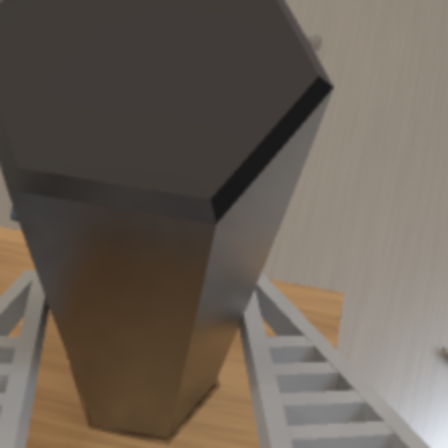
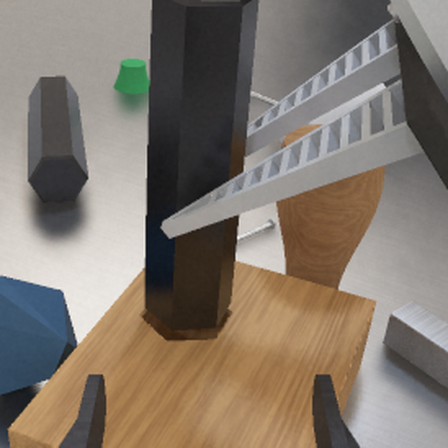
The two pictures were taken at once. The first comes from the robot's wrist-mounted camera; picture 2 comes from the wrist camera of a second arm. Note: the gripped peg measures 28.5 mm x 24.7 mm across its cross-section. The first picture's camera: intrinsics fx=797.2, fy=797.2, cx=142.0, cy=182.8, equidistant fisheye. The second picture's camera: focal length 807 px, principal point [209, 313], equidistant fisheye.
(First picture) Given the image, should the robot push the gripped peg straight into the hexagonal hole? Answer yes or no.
Yes. It's lined up and straight, so guide it straight in.
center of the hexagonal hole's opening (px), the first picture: [142, 370]
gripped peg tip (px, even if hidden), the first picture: [142, 370]
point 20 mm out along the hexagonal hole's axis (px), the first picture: [142, 346]
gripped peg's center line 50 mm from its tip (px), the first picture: [142, 288]
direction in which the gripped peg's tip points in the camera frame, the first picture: [0.00, 0.44, 0.90]
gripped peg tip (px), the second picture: [187, 308]
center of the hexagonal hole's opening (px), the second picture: [186, 314]
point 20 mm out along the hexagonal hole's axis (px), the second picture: [189, 263]
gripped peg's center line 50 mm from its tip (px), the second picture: [195, 171]
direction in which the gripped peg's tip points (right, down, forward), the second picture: [-0.06, 0.79, 0.61]
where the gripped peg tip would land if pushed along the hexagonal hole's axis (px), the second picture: [187, 314]
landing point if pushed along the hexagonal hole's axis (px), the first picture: [142, 372]
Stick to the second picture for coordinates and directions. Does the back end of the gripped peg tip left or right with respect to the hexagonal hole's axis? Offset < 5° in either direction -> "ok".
ok
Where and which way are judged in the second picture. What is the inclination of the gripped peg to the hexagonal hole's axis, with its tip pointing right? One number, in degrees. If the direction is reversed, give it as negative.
1
